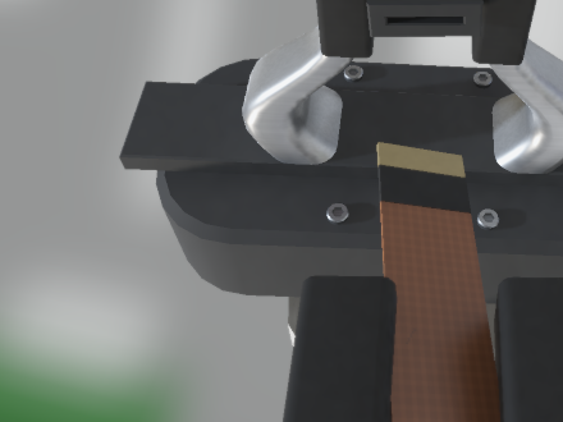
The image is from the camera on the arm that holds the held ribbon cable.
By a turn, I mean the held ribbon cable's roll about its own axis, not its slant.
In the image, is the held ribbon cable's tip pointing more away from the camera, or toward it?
away
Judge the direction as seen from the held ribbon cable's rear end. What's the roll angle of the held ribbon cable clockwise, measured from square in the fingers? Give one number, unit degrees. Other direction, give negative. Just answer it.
20
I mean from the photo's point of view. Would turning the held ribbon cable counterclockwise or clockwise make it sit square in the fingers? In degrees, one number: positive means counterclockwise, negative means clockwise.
20
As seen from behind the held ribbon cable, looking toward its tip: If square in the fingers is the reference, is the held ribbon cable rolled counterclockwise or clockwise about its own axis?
clockwise
